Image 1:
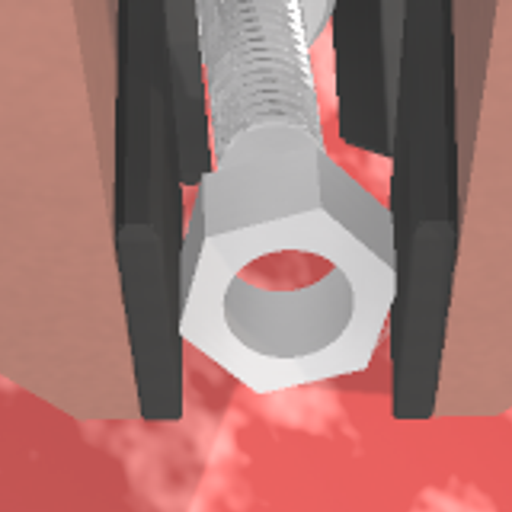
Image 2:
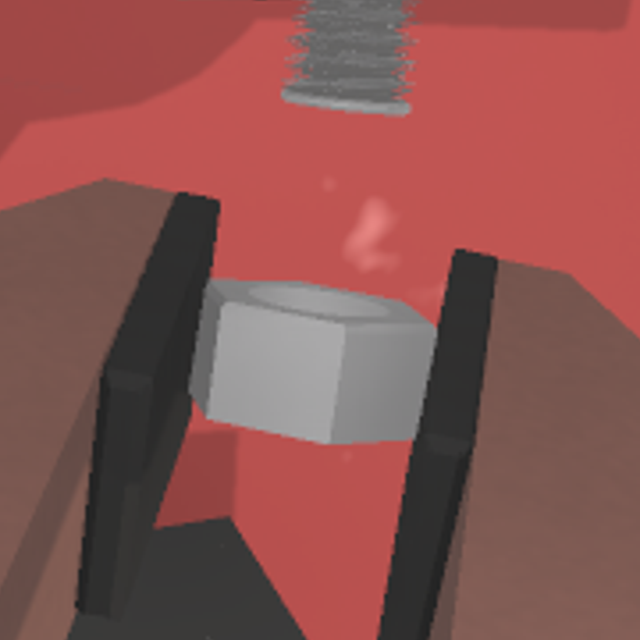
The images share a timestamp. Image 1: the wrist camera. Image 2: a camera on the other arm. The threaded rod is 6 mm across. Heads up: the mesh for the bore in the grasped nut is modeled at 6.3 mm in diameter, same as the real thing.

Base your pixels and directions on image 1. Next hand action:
Tilt the grasped nut's tail end 2.0° right, pivoting on its leading end. Move the grasped nut 2 mm to the far side. Then push it straight on.
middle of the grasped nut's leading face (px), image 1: (283, 238)
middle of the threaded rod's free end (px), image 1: (272, 172)
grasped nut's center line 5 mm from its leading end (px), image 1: (288, 304)
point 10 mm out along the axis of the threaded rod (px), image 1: (289, 294)
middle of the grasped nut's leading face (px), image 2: (319, 301)
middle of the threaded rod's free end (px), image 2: (345, 106)
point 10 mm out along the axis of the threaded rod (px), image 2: (321, 331)
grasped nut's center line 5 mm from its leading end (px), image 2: (303, 411)
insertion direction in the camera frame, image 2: [0.12, -0.96, -0.25]
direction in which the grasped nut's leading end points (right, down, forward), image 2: [0.15, -0.96, -0.25]
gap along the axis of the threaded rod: 8 mm
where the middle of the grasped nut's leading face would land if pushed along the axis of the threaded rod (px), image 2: (339, 109)
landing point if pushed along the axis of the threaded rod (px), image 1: (269, 137)

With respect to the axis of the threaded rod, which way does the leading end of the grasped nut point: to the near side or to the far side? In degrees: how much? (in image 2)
0.1° to the near side

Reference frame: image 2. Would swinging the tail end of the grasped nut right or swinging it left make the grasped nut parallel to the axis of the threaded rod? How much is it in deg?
2.1° right

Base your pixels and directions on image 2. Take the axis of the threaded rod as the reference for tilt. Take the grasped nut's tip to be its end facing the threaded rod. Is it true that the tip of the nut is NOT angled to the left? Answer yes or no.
yes
